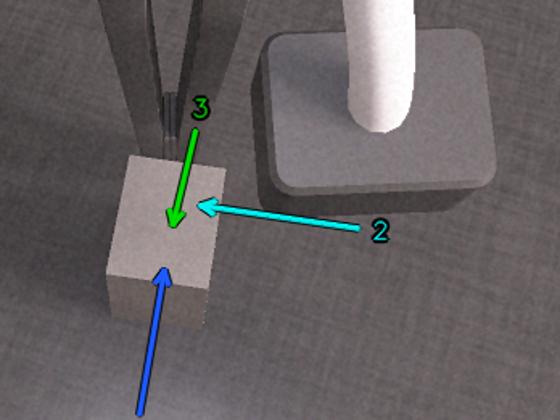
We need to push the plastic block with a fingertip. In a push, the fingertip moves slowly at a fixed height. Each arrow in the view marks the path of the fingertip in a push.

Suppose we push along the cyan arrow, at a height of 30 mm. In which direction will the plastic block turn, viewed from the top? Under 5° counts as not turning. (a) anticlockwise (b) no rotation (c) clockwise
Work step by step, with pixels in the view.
The push goes from [357, 228] to [201, 205].
In the view, it goes mostly left.
The center of mass is at [167, 245]. Projected to the push's height, it's at [167, 230].
The push's line passes above the center of mass.
Pushing left, above the center of mass, turns it counterclockwise.
Answer: a
